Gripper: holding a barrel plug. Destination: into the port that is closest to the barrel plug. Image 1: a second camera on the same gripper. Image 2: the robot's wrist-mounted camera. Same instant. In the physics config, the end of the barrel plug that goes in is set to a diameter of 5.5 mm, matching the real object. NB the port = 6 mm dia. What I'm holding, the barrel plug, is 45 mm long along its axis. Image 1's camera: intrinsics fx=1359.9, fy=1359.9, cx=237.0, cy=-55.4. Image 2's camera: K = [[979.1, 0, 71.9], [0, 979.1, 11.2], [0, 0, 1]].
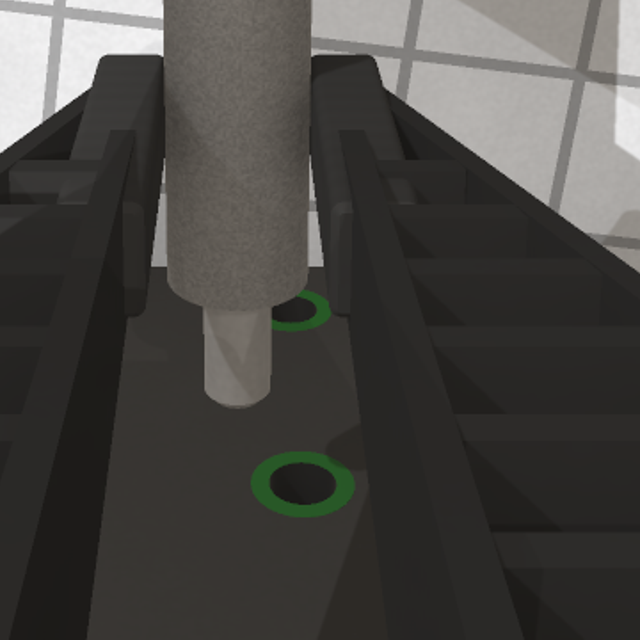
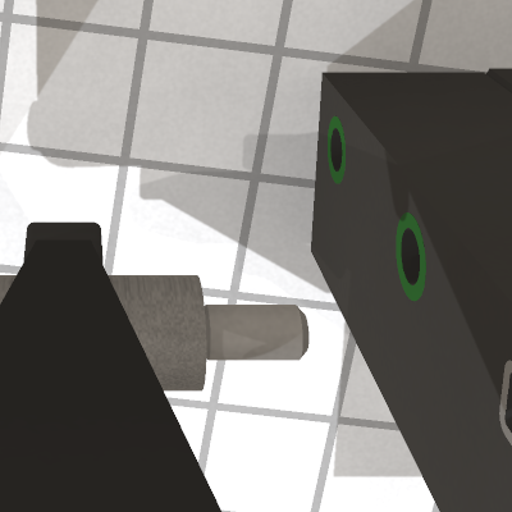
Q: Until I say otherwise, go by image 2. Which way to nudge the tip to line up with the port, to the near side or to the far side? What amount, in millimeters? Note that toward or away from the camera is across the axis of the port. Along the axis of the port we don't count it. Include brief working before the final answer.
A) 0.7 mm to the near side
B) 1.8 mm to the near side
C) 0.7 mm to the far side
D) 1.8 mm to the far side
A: Image 2: tip at (304, 332), port at (410, 256)
Image 1: tip at (237, 395), port at (302, 483)
Let g be the gap along the axis, d the offset away from image 2's camera, and s the offset downward in image 2
s ≈ 7.7 mm
In image 2 it looks 11.1 mm out along the axis: 0.95 g + 0.32 d - 0.01 s = 11.1
In image 1 it looks -5.5 mm across the axis (right is positive): -0.55 d - 0.84 s = -5.5
Solving: g = 12.4 mm, d = -1.8 mm
Answer: D
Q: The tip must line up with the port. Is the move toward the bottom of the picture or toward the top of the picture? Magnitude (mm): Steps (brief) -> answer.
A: Tip at (304, 332), port at (410, 256)
Gap along the axis ≈ 12.3 mm
Pushed straight in, it lands at (423, 332)
Its miss has a component of 76.0 px toward the bottom of the picture
Scale that way ≈ 9.85 px/mm
Offset = 76.0 / 9.85 = 7.7 mm
Answer: 7.7 mm up
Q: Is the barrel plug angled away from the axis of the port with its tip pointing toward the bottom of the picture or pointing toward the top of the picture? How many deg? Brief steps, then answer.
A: Tip at (304, 332)
10 mm back along its center line: (208, 332)
If it were straight, that would be at (208, 332)
The difference has a component of 0.0 px toward the bottom of the picture
At about 10.1 px/mm, that's 0.0 / 10.1 = 0.0 mm
Its tail end leans asin(0.0 / 10) = 0° that way
Answer: 0 degrees
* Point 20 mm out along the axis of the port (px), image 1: (305, 280)
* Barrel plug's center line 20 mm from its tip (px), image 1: (237, 172)
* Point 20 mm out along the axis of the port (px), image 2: (225, 256)
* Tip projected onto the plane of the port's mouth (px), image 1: (237, 523)
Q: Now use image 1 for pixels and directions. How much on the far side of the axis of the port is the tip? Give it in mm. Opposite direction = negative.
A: -5.5
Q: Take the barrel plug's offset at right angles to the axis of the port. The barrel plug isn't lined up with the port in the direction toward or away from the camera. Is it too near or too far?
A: Too near
